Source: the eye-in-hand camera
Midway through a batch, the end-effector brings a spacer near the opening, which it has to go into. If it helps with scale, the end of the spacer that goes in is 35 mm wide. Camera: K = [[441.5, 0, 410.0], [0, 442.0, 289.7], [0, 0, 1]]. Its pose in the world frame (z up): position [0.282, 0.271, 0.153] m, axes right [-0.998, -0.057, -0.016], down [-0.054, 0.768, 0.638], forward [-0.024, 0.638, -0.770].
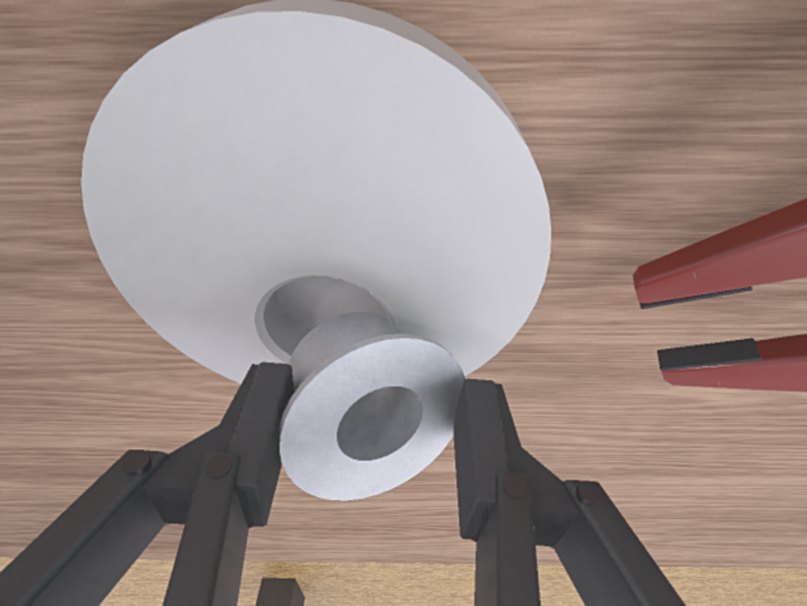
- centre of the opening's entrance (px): (326, 331)
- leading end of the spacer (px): (349, 366)
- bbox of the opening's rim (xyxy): [261, 281, 389, 372]
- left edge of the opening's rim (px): (261, 319)
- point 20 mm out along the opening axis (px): (313, 385)
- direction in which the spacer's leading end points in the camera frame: [-0.42, -0.42, 0.81]
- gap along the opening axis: 10.2 mm
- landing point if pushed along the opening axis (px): (353, 340)
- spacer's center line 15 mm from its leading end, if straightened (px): (342, 411)

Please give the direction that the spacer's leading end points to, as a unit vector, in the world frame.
[0.42, 0.22, -0.88]

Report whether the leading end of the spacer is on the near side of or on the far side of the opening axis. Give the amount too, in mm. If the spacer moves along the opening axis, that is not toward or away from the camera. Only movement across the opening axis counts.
2.0 mm to the far side

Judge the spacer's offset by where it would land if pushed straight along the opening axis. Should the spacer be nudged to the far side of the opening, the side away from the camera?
No

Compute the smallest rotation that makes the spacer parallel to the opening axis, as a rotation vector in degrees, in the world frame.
[-13, 25, 0]

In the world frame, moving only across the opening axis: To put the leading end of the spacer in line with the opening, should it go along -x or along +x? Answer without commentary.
+x

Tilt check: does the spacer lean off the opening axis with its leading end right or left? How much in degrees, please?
22.1° left

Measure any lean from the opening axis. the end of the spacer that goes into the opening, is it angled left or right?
left

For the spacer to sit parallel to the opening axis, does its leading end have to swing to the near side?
yes

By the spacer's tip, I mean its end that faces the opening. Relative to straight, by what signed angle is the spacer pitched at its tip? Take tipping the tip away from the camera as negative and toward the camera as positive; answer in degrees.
-18.2°

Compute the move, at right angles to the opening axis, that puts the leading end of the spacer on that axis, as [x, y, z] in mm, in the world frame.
[8.1, -3.4, 0.0]
